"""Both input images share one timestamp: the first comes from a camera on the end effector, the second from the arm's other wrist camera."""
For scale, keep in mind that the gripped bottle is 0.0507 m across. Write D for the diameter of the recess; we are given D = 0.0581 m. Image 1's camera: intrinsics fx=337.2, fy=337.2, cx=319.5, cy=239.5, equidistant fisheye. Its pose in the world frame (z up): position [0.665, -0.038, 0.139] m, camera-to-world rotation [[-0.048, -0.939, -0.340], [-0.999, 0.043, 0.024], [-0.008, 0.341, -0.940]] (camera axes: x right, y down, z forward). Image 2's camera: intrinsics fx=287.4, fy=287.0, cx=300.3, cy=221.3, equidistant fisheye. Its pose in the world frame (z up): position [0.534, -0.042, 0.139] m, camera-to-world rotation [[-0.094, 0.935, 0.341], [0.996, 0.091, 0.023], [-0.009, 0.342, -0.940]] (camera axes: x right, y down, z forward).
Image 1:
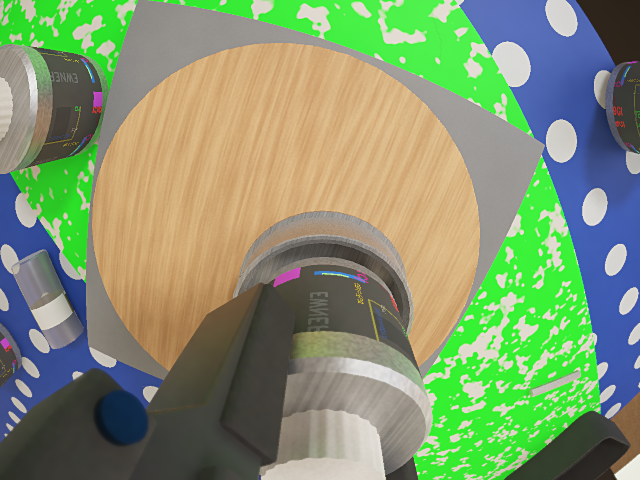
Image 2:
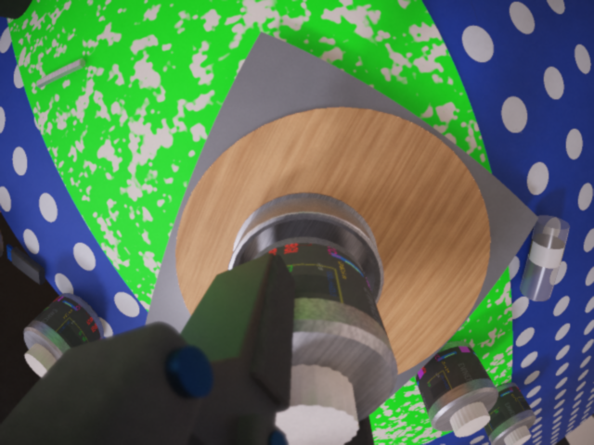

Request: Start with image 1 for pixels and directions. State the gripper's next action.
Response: It's lined up and straight, so push it straight in.
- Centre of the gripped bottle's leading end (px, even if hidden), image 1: (323, 321)
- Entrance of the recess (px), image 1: (322, 322)
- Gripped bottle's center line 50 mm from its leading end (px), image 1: (323, 441)
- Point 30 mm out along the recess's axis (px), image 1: (322, 382)
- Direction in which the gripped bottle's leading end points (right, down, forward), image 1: [0.01, -0.35, 0.94]
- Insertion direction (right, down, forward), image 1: [0.01, -0.34, 0.94]
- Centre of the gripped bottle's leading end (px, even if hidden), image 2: (304, 292)
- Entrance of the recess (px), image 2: (305, 288)
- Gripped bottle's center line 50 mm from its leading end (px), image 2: (304, 392)
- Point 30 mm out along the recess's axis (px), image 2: (306, 338)
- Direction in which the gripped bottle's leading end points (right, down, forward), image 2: [0.01, -0.34, 0.94]
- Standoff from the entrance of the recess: 1.3 mm
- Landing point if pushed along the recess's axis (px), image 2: (304, 290)
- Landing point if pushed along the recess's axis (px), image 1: (323, 319)
